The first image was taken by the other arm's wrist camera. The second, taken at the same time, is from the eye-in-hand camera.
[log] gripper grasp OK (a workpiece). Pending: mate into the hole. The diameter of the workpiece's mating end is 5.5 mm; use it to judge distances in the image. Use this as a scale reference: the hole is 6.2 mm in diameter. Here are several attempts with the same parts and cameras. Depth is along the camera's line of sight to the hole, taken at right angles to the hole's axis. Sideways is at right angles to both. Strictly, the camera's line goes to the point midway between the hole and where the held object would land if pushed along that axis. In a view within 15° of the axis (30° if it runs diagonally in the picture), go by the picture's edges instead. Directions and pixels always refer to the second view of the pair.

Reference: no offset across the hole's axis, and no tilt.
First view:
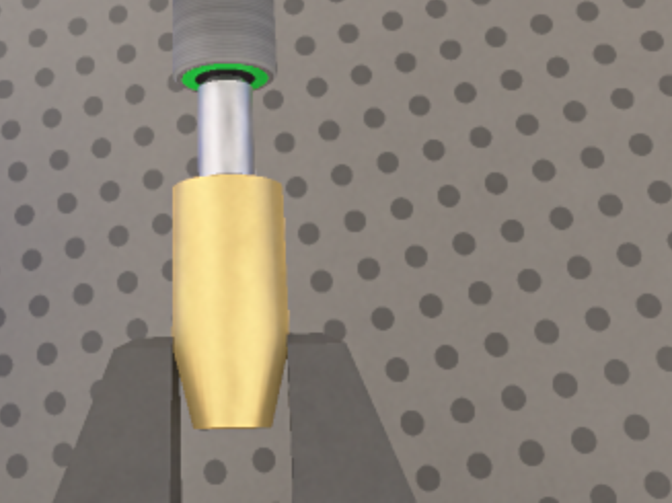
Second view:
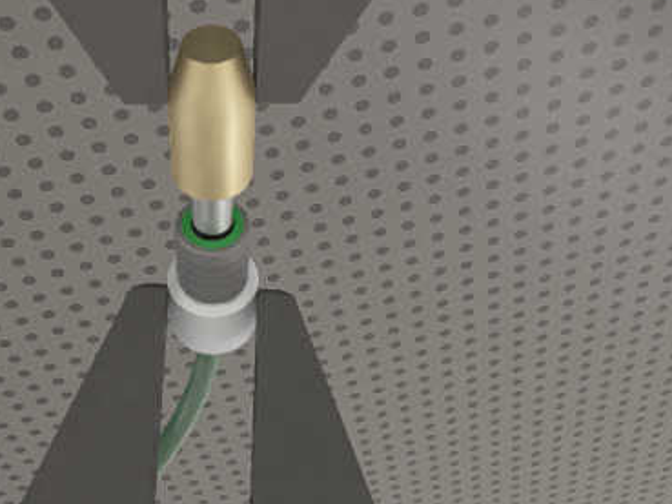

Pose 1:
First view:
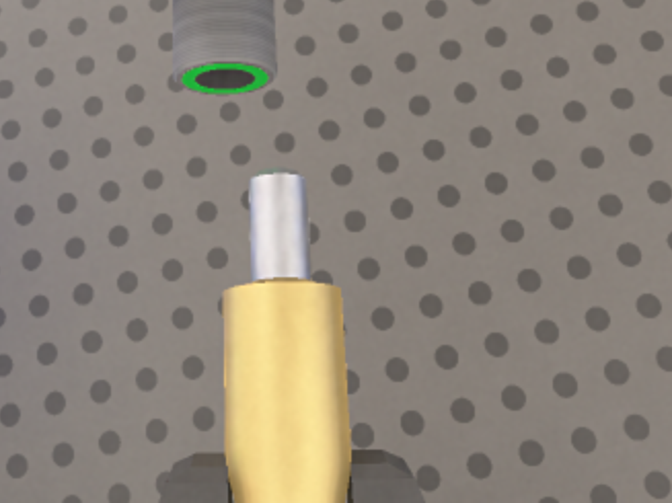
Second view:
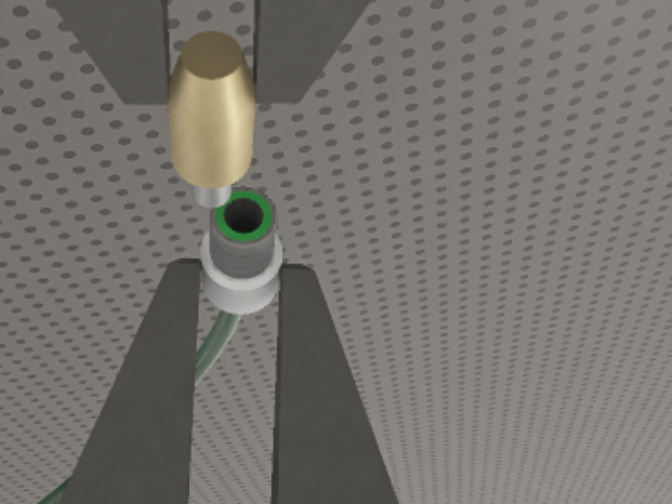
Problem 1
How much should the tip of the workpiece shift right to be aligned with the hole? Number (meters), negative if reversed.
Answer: +0.005
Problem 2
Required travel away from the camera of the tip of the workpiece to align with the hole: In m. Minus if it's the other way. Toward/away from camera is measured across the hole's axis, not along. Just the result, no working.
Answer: +0.002
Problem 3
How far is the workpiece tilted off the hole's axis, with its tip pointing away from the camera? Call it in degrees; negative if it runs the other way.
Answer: 0
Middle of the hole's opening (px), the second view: x=243, y=215

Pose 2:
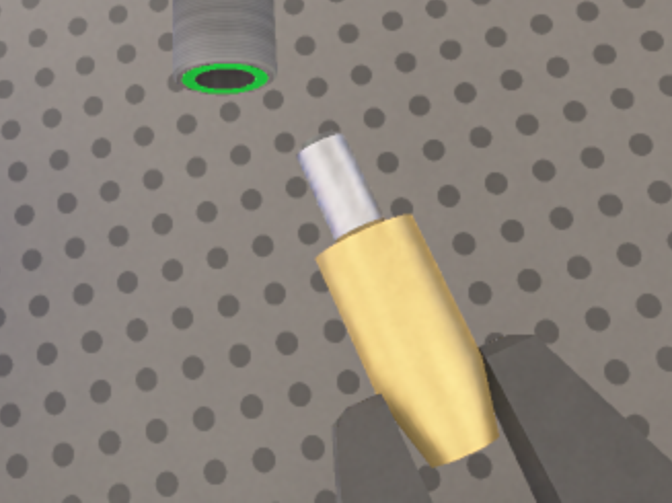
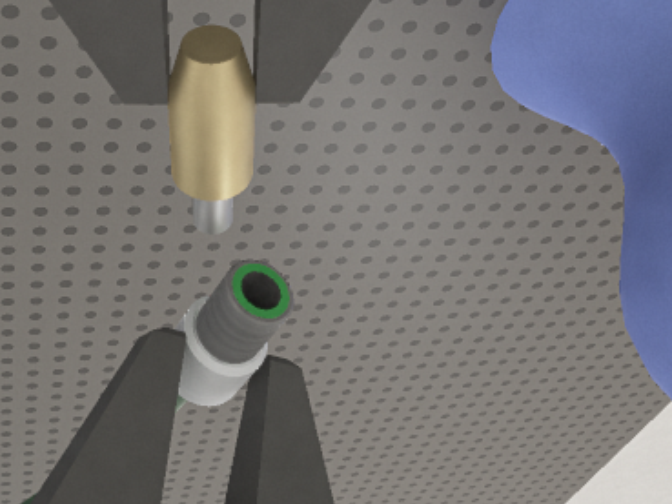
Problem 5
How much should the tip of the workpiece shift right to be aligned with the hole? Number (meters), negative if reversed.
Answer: +0.011
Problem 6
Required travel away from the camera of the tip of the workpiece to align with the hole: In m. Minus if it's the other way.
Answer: -0.001
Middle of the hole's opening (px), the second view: x=260, y=290

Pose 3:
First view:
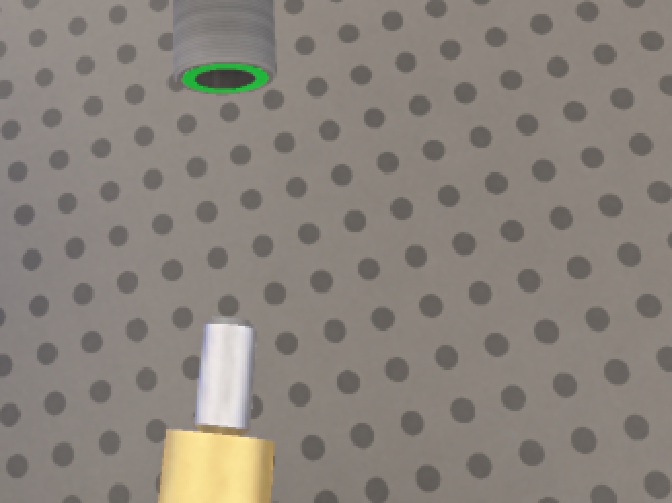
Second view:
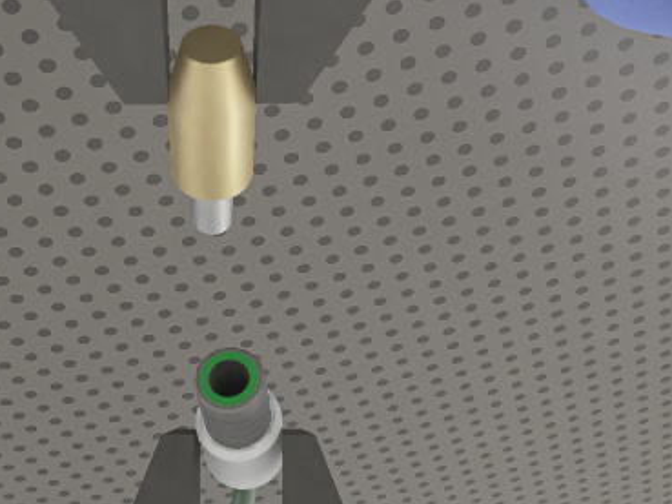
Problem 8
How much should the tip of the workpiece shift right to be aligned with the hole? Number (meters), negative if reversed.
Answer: -0.002
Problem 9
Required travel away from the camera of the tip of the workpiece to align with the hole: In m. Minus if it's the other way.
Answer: -0.011
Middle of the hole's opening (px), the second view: x=229, y=378

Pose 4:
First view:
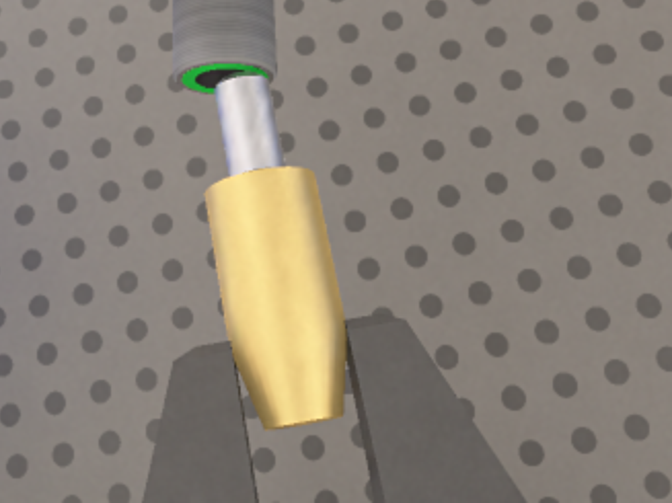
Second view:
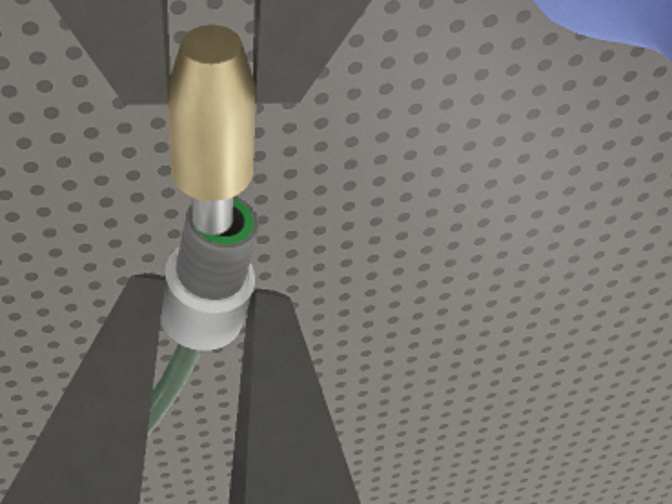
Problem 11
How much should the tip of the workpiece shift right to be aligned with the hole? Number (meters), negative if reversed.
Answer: +0.001
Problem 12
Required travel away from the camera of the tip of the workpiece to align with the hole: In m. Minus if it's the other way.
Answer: +0.001
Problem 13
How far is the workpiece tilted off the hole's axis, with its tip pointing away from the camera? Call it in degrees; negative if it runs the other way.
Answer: +2
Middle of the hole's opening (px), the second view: x=223, y=219

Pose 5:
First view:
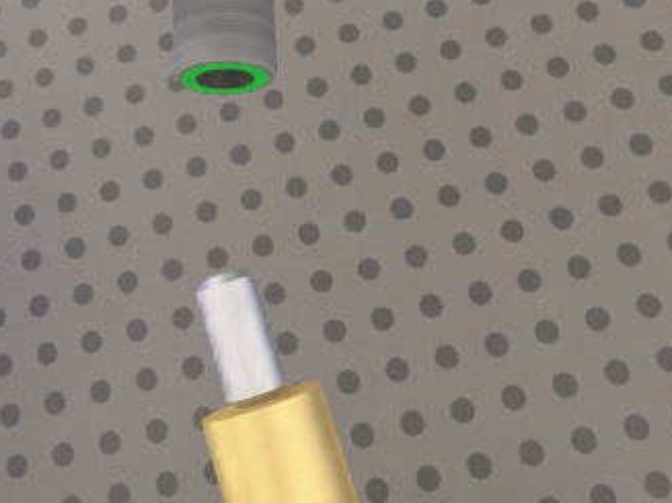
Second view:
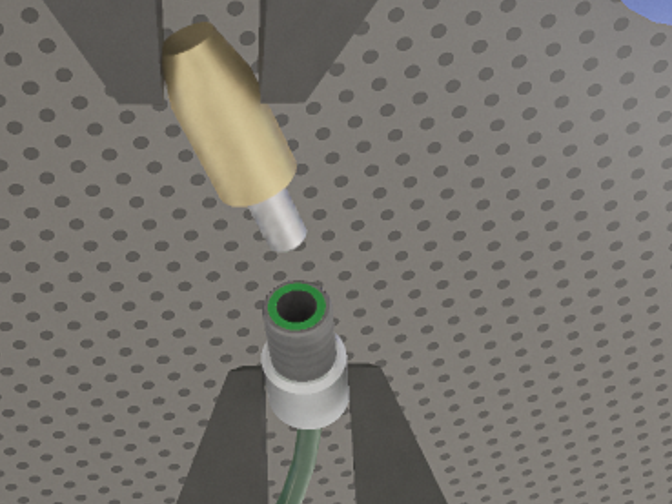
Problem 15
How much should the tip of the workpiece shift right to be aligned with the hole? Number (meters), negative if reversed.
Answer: 0.000
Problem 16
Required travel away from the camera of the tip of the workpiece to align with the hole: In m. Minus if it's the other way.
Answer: +0.005
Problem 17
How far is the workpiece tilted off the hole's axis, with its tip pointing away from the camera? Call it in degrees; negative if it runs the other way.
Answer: -10
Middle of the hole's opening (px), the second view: x=296, y=306
